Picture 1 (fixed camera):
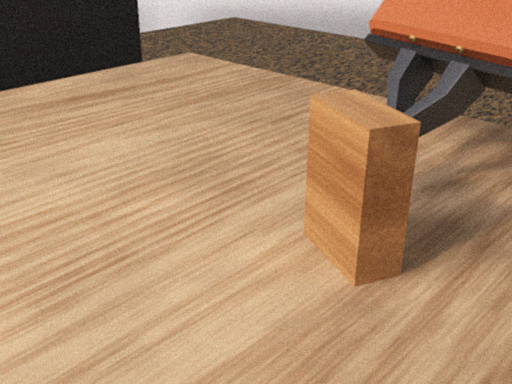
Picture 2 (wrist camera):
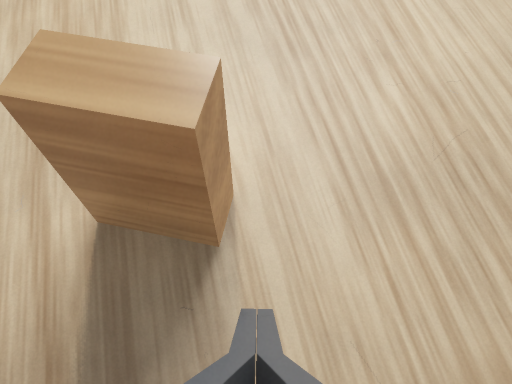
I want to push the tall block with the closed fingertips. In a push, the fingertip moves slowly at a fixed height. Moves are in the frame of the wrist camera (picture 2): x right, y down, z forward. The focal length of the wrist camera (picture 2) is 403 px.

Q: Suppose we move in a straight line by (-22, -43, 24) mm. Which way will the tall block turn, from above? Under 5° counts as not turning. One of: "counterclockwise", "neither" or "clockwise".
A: counterclockwise

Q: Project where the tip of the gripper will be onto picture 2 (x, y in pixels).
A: (196, 193)

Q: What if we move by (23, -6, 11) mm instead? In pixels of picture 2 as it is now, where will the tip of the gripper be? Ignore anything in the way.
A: (326, 306)

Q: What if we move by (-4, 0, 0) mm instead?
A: (244, 337)

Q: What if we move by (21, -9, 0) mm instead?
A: (326, 308)

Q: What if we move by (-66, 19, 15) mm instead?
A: (59, 377)
